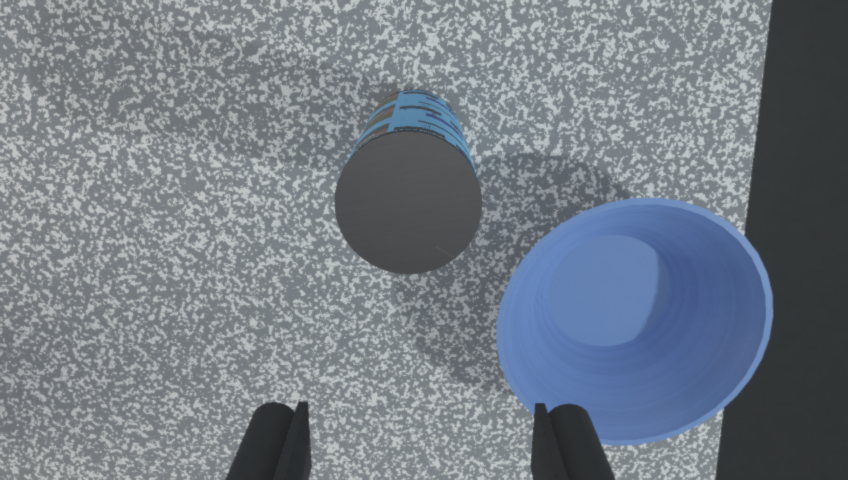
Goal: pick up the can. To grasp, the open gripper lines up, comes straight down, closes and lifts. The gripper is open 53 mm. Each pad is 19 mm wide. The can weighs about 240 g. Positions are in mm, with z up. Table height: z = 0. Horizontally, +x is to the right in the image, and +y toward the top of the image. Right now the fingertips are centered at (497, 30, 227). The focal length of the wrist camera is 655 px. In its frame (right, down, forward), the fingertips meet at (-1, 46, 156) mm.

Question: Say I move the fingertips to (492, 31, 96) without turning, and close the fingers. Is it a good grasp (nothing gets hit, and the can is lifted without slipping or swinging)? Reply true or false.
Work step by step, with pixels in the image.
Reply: Open fingertips: (350, 244) and (474, 245)
Their height above the table: 96 mm
Way in: clear.
The fingers overlap it by 38 mm from their tips.
They meet a corner or a slope.
That's too steep for friction to hold.
Answer: false

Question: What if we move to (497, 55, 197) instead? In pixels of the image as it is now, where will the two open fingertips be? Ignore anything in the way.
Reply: (322, 288) and (520, 289)

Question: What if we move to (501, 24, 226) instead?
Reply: (330, 453) and (548, 454)
